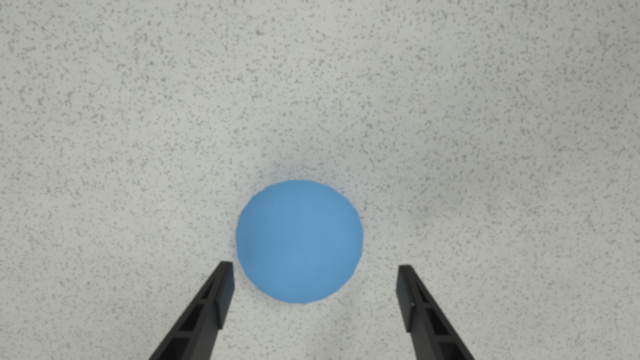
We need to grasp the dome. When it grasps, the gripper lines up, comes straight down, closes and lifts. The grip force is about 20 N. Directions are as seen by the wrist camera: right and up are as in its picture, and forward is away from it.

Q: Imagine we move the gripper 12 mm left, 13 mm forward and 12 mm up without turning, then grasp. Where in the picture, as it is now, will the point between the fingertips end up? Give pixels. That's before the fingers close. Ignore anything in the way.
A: (288, 240)

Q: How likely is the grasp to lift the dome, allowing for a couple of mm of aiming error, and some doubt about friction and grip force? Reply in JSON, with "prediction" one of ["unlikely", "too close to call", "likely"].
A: {"prediction": "too close to call"}

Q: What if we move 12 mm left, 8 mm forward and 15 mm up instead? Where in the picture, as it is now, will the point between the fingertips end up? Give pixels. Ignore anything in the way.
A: (285, 233)

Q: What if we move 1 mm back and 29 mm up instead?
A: (315, 199)

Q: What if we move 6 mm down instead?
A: (315, 293)

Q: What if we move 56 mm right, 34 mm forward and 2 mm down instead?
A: (435, 262)

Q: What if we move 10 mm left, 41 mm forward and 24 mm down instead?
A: (296, 304)

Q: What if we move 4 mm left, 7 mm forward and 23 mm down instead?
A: (306, 330)
